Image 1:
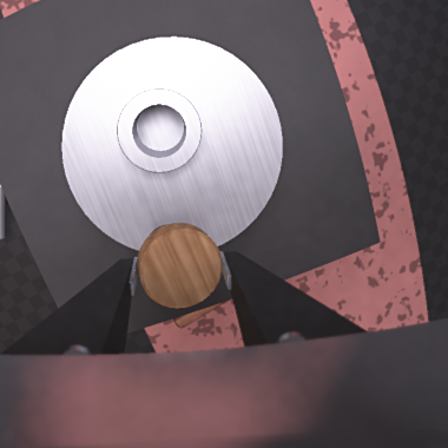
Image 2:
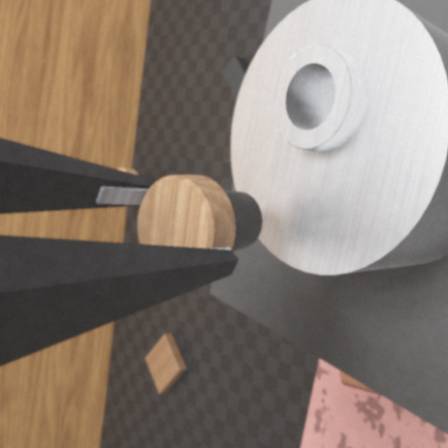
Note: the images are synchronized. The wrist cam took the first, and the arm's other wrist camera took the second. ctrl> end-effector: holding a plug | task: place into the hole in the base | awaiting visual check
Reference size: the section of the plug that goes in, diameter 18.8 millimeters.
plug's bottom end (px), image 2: (240, 219)
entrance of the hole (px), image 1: (159, 130)
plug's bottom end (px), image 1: (168, 246)

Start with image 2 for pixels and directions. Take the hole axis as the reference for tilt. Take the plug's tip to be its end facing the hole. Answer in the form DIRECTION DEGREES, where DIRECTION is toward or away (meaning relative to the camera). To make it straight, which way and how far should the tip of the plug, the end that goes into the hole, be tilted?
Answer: toward 9

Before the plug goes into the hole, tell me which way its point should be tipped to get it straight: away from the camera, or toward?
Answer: Toward

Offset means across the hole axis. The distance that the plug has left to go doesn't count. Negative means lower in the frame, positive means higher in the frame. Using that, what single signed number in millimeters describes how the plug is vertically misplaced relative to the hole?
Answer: -38 mm

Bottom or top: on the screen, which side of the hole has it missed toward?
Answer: bottom
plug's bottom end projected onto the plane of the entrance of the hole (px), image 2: (254, 219)

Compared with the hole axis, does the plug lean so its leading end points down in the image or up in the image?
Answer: up
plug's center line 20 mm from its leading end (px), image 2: (185, 226)
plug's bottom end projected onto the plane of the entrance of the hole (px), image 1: (168, 241)

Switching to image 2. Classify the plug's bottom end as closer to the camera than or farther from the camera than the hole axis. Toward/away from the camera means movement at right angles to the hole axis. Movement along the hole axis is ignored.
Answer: farther
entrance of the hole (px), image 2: (309, 96)
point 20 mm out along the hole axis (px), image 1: (157, 135)
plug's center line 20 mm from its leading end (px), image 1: (179, 265)
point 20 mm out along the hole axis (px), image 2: (253, 79)

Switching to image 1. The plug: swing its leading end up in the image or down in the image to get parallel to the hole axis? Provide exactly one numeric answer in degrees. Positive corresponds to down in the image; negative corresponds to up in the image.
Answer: -1

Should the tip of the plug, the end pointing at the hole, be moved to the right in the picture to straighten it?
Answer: Yes

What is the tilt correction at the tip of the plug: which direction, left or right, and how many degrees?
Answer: Right, 10°
